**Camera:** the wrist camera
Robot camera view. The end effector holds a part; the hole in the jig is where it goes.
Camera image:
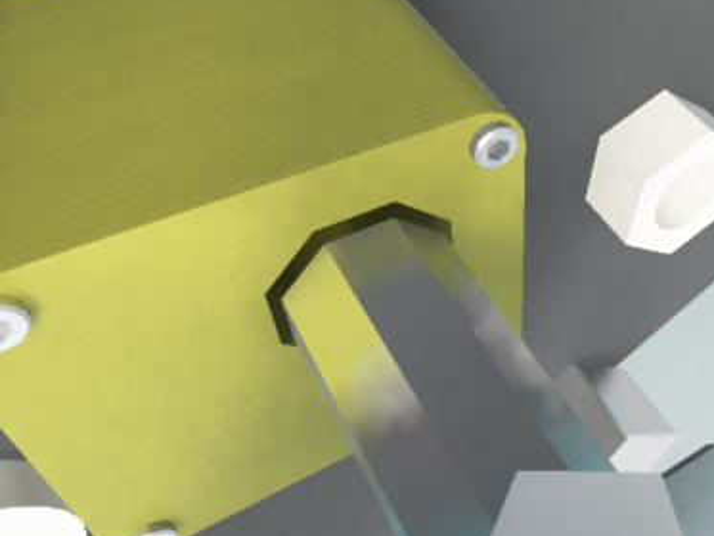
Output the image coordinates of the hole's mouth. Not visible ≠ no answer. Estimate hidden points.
[367, 281]
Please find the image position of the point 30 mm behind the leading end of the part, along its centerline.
[468, 444]
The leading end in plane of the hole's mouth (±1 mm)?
Yes
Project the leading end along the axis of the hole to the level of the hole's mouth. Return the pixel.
[367, 281]
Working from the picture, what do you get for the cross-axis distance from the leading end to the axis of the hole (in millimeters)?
0 mm
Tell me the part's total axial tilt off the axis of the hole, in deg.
0.3°
